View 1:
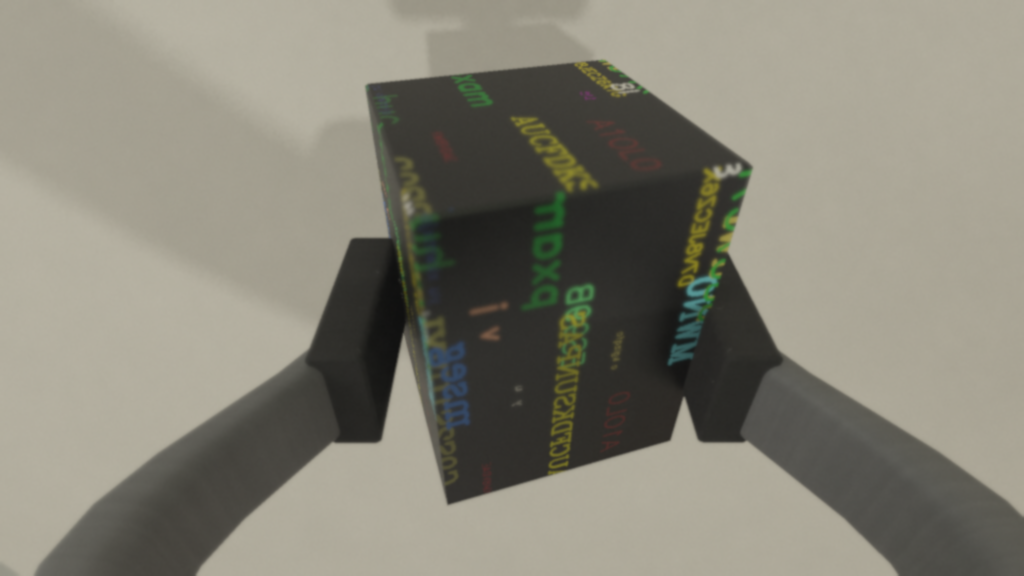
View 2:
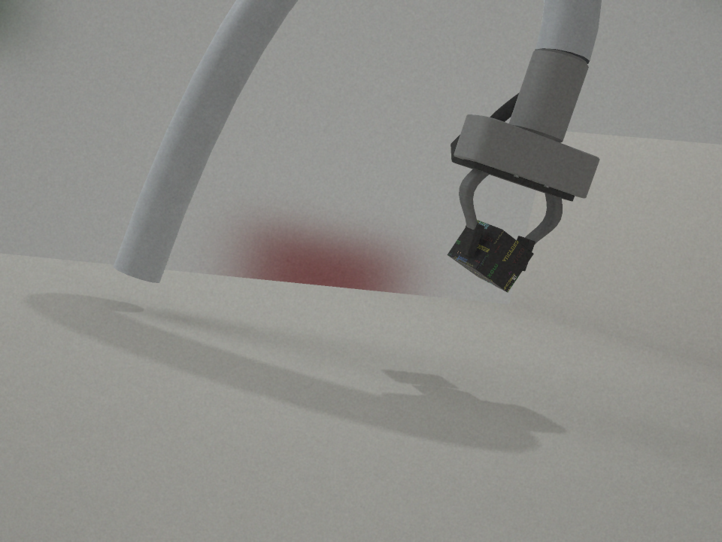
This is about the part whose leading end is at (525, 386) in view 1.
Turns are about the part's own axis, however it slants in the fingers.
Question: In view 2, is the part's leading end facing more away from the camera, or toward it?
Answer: toward

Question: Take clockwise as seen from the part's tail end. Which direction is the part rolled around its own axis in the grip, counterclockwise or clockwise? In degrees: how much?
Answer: counterclockwise, 18°

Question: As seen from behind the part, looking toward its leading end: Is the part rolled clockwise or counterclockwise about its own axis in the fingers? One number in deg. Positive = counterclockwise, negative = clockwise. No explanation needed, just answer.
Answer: 18
